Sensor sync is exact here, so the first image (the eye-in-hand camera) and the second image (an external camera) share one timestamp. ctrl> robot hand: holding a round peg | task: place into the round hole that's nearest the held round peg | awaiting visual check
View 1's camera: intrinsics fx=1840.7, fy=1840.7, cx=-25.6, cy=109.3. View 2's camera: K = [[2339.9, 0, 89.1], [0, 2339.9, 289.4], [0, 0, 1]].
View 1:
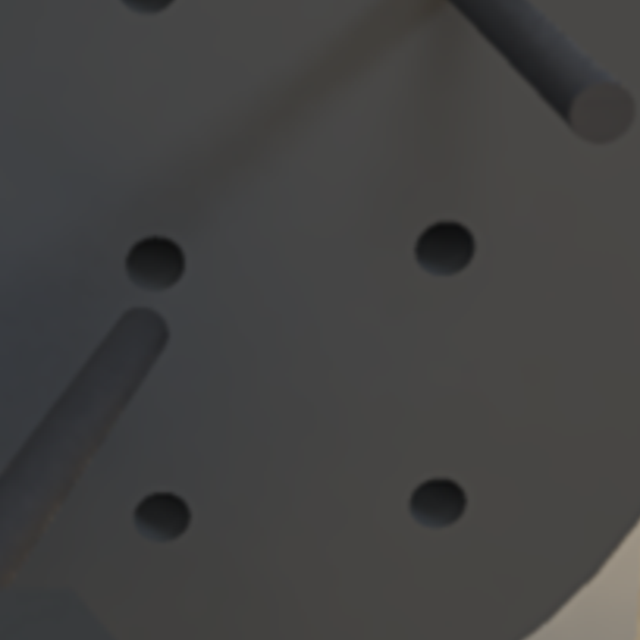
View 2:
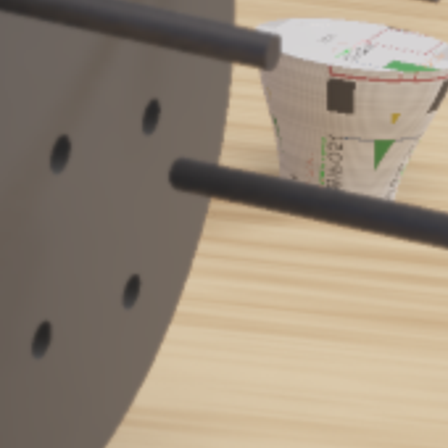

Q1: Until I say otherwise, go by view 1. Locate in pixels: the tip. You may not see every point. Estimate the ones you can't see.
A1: (142, 332)
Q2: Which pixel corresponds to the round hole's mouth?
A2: (155, 264)
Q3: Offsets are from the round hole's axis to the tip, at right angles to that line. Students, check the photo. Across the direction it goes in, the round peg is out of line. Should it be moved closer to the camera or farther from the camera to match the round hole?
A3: Farther
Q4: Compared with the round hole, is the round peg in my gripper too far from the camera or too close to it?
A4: It's too close to the camera.
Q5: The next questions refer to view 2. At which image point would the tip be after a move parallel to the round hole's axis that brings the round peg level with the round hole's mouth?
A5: (51, 141)
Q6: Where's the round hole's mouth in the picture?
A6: (60, 154)
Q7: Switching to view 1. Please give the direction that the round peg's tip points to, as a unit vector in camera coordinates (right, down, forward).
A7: [0.31, -0.20, 0.93]
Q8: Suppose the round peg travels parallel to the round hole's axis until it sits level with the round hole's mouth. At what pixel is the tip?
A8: (123, 242)
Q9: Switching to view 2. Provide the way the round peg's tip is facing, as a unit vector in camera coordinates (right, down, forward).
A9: [-0.69, -0.19, 0.70]
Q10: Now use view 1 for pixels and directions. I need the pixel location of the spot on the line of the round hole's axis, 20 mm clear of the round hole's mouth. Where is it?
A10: (180, 365)
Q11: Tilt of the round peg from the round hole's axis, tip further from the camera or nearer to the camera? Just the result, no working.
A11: Further
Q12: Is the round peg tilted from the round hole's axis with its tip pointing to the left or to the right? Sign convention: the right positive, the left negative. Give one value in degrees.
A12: 16
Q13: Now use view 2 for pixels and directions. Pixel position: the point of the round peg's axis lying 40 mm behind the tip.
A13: (437, 228)
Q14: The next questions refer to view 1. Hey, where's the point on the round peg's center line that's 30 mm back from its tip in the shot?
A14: (38, 479)
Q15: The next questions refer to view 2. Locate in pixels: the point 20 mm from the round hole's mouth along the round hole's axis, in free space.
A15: (199, 189)
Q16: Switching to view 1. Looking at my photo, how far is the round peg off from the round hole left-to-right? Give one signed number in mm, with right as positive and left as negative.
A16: -2.3 mm
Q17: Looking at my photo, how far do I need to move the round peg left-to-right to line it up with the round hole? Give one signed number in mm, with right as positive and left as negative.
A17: +2.3 mm
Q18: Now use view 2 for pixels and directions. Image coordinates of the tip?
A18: (180, 173)
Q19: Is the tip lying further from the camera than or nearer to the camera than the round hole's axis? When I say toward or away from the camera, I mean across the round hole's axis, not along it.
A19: Nearer
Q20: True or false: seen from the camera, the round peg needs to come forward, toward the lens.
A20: False
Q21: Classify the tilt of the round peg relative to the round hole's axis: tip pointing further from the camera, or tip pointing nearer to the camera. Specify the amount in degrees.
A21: Further, 19°
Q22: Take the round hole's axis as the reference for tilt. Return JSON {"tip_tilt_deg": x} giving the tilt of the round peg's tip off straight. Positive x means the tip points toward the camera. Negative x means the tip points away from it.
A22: {"tip_tilt_deg": -19}
